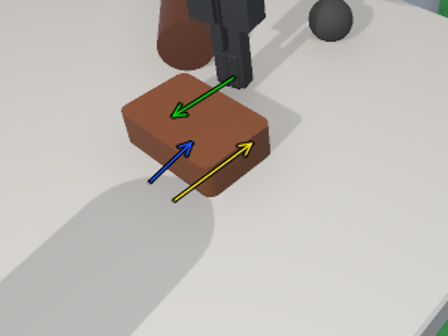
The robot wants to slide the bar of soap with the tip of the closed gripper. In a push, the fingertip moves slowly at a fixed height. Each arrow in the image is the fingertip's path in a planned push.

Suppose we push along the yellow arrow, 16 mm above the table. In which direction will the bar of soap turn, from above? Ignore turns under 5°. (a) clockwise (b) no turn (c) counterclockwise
c
